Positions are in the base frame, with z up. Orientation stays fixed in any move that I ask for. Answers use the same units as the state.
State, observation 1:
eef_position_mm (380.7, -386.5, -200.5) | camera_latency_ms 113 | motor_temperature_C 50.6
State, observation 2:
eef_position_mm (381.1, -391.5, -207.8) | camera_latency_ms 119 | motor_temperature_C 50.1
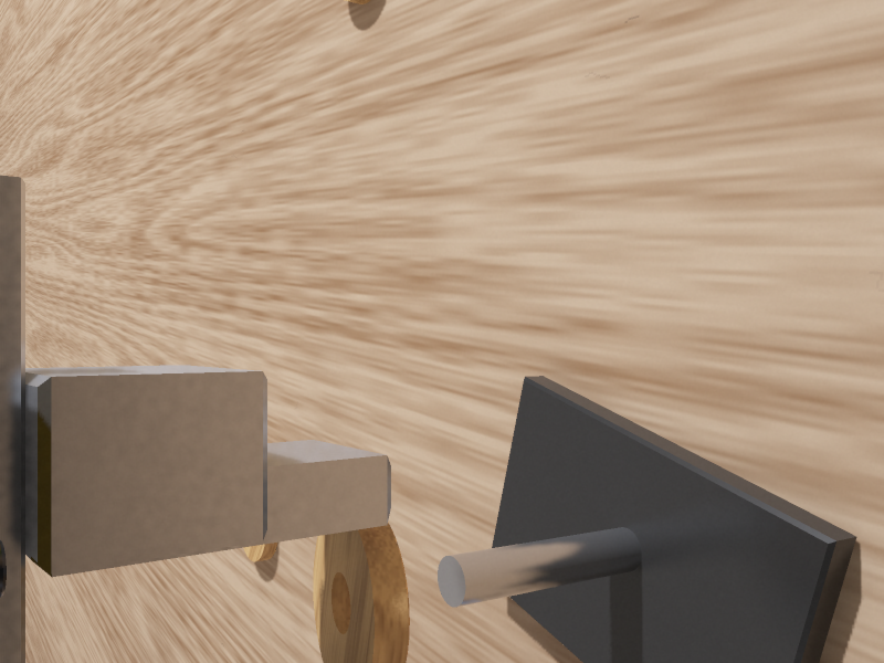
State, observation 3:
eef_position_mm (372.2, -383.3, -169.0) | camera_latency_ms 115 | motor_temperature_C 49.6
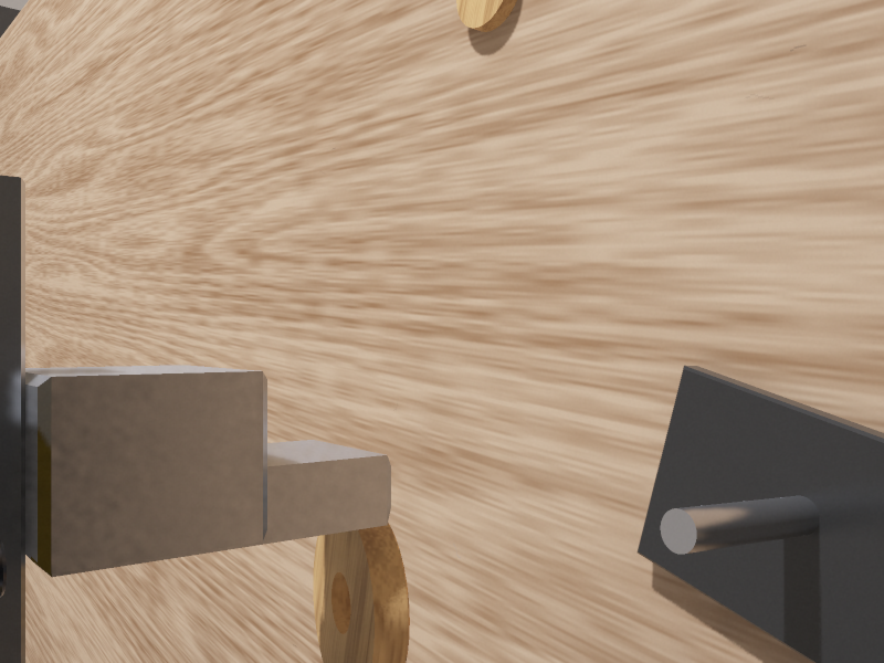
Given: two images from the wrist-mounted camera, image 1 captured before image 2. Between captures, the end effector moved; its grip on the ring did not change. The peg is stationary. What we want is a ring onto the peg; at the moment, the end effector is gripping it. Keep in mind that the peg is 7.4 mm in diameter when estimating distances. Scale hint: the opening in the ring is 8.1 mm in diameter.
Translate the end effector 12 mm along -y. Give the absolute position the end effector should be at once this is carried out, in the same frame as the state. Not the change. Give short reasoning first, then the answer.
Now at (372.2, -383.3, -169.0)
Move by (0.0, -12.0, 0.0)
x: 372.2 + 0.0 = 372.2
y: -383.3 - 12.0 = -395.3
z: -169.0 + 0.0 = -169.0
Answer: (372.2, -395.3, -169.0)
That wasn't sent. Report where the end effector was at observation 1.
(380.7, -386.5, -200.5)
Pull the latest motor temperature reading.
49.6 C
